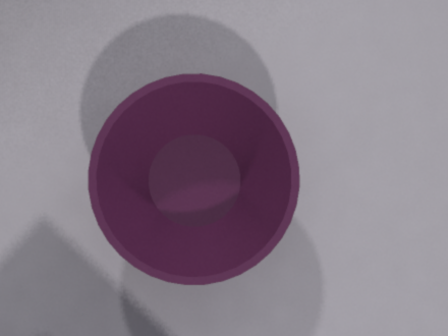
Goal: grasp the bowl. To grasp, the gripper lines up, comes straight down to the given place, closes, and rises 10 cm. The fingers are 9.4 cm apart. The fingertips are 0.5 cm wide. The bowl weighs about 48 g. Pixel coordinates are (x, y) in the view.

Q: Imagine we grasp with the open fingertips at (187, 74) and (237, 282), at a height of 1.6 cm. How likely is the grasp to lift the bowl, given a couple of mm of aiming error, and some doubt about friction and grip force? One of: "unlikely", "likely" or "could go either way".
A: likely
